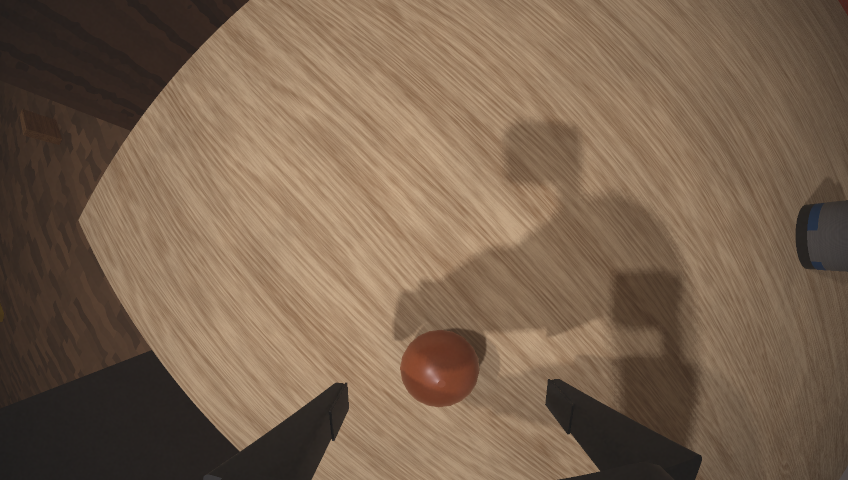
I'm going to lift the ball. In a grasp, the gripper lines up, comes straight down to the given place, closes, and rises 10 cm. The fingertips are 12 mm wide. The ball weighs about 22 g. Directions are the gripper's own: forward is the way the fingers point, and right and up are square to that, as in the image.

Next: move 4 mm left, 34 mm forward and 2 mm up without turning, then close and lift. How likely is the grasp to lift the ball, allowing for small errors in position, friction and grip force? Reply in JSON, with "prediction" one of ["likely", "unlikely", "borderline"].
{"prediction": "borderline"}

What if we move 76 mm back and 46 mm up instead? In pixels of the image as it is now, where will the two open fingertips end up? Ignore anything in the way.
(249, 335) and (680, 325)
